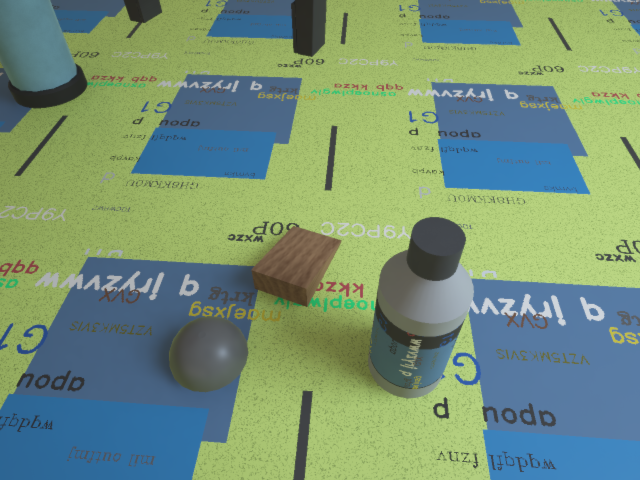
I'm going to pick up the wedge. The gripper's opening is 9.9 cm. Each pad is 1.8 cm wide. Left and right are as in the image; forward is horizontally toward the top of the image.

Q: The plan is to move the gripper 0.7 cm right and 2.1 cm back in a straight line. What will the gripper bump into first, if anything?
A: Nothing
